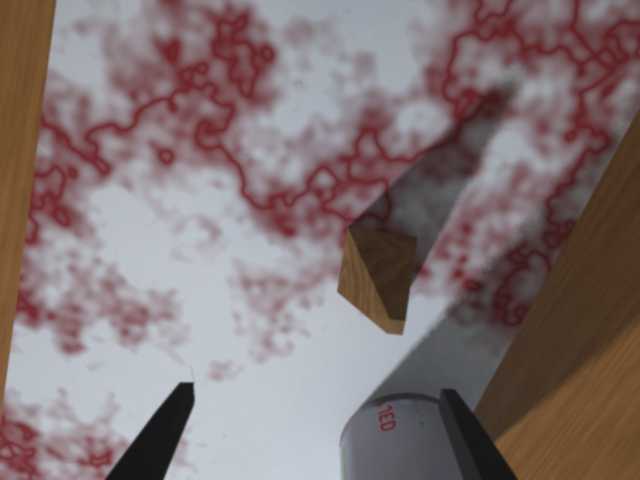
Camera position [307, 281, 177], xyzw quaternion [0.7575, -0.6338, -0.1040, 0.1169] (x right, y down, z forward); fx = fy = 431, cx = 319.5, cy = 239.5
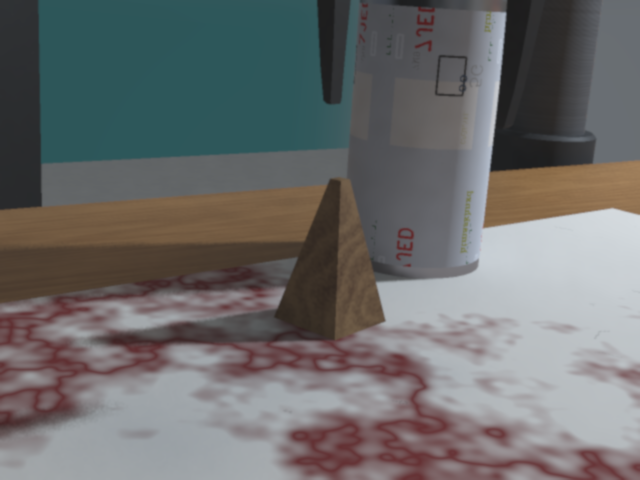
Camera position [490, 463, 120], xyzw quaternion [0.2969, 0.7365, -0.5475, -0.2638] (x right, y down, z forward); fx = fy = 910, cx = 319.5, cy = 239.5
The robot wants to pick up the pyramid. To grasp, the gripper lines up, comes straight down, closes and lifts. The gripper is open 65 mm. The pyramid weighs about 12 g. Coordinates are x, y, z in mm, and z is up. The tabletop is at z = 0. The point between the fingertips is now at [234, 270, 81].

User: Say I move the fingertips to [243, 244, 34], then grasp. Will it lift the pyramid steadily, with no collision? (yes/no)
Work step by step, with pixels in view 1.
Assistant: Open fingertips: [303, 299] and [482, 304]
Their height above the table: 34 mm
Way in: clear.
The fingers overlap it by 21 mm from their tips.
Width at the pads: 14 mm
Once gripped, the pads press on it about 15° from head-on.
Weight: about 12 g
Center of mass: [381, 279], 1 mm horizontally from the middle of where it's gripped
The pads can hold that.
Answer: yes

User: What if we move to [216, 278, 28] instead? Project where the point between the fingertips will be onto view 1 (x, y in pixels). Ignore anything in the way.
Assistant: [291, 341]

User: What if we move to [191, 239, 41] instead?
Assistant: [379, 433]
